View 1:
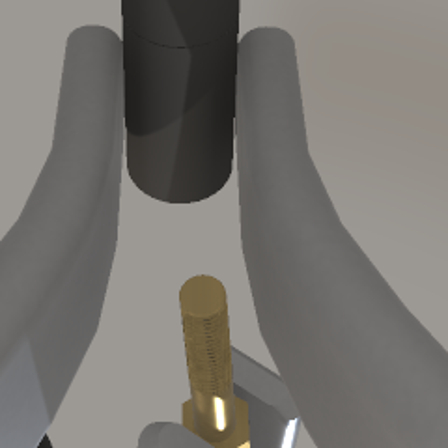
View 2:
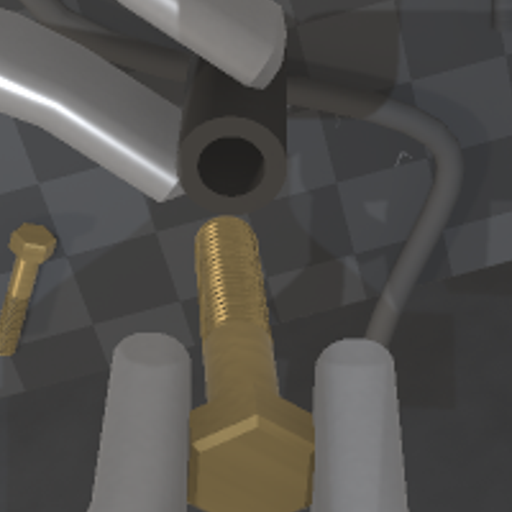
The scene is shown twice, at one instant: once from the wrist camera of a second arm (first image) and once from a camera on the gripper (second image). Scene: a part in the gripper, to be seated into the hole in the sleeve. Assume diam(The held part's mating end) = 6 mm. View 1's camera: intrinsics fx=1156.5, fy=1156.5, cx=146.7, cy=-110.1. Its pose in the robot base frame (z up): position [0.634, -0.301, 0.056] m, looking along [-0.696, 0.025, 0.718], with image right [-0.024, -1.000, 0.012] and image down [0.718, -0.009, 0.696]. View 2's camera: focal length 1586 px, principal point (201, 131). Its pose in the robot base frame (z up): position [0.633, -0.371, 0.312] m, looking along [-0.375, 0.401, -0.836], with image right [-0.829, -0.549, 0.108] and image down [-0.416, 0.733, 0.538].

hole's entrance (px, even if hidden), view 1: (179, 161)
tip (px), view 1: (202, 294)
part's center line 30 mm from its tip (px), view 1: (214, 416)
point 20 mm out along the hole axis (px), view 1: (178, 272)
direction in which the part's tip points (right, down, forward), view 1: [-0.08, -0.78, -0.62]
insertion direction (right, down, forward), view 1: [-0.01, -0.82, -0.58]
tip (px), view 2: (225, 242)
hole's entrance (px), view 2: (231, 166)
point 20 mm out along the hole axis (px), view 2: (225, 263)
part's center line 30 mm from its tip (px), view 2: (246, 430)
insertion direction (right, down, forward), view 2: [0.04, -0.45, 0.89]
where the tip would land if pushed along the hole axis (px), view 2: (231, 137)
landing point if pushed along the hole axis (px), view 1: (205, 174)
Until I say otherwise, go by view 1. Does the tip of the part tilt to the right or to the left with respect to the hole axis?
left
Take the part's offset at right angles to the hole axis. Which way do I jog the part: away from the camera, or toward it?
away
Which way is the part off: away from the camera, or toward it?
toward
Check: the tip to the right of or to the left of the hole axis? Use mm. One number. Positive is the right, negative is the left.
3
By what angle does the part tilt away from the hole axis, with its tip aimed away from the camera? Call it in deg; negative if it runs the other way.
-3
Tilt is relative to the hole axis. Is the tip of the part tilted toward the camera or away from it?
toward
